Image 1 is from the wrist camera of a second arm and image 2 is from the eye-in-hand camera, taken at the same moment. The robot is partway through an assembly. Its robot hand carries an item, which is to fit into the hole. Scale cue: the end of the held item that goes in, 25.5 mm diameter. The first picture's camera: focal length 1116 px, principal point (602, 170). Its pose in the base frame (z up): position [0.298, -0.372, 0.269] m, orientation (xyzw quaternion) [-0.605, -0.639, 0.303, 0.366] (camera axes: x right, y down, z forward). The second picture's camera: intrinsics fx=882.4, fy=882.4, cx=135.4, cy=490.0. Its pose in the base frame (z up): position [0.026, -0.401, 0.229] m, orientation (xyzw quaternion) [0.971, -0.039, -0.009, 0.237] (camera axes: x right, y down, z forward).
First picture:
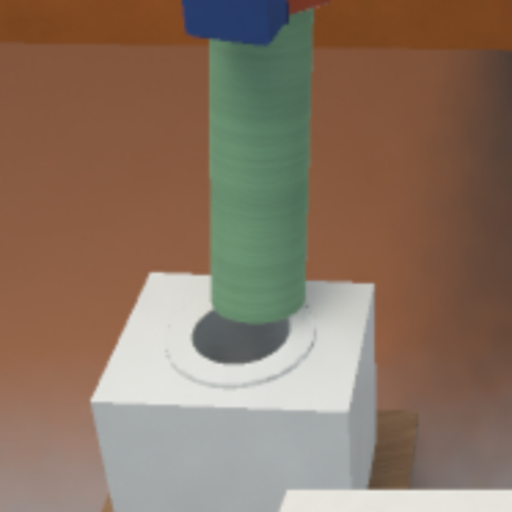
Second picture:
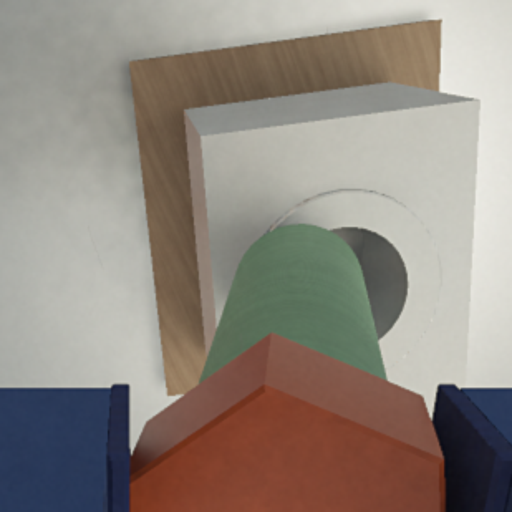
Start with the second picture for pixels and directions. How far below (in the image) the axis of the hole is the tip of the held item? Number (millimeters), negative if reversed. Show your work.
Leading end at (297, 289), hole at (342, 293)
Gap along the axis ≈ 3.7 mm
Pushed straight in, it lands at (294, 285)
Its miss has a component of 8.1 px up in the image
Scale that way ≈ 4.9 px/mm
Offset = 8.1 / 4.9 = 1.7 mm
=> -1.7
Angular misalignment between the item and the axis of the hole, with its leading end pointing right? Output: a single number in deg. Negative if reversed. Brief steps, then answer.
Leading end at (297, 289)
50 mm back along its center line: (293, 369)
If it were straight, that would be at (352, 376)
The difference has a component of 58.5 px left
At about 6.71 px/mm, that's 58.5 / 6.71 = 8.7 mm
Its tail end leans asin(8.7 / 50) = 10° that way, so its leading end points right
=> 10
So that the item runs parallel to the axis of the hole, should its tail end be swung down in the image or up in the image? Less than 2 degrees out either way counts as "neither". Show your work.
Leading end at (297, 289)
50 mm back along its center line: (293, 369)
If it were straight, that would be at (352, 376)
The difference has a component of 5.5 px up in the image
At about 6.4 px/mm, that's 5.5 / 6.4 = 0.9 mm
Its tail end leans asin(0.9 / 50) = 1° that way, so its leading end points down in the image
=> neither
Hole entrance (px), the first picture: (241, 331)
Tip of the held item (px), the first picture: (258, 299)
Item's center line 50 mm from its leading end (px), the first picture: (260, 136)
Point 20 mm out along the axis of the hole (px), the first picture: (235, 275)
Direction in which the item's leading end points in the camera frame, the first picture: [-0.13, 0.91, 0.40]
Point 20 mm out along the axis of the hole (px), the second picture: (365, 321)
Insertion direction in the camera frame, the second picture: [0.00, -0.46, 0.89]
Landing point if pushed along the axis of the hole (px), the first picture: (259, 309)
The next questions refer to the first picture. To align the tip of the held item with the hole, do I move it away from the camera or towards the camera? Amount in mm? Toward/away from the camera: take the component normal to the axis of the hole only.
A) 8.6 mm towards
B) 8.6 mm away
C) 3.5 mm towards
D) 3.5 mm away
A
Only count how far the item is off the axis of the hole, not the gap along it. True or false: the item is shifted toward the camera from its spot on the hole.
False
